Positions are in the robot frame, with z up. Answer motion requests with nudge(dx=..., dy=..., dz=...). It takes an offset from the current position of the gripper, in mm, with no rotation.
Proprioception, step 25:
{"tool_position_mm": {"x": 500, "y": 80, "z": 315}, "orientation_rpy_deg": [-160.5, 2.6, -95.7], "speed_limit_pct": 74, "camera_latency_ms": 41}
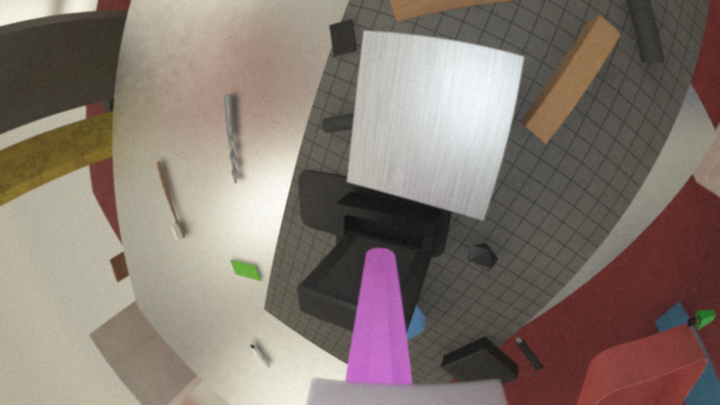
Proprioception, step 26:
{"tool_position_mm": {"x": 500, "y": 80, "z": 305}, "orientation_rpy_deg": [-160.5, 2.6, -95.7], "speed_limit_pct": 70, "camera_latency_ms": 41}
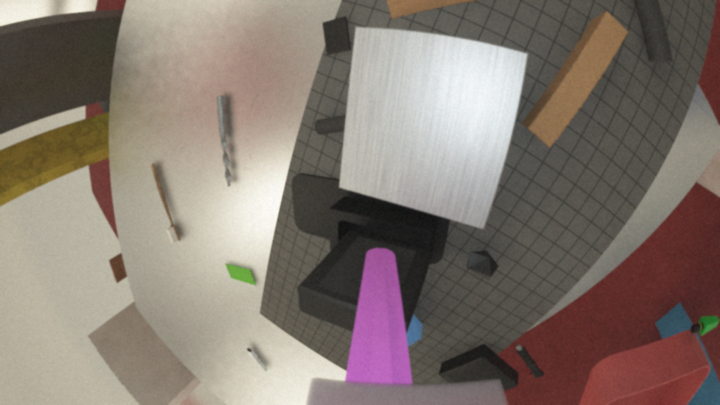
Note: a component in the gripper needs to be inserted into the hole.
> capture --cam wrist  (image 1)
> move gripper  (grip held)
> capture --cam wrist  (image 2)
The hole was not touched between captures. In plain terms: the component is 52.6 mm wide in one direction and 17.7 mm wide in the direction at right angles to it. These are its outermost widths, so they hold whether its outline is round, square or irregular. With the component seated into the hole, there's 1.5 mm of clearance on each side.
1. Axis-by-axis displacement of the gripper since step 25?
{"x": 0, "y": 0, "z": -10}
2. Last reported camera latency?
41 ms
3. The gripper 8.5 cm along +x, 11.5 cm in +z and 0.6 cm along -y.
nudge(dx=85, dy=-6, dz=115)
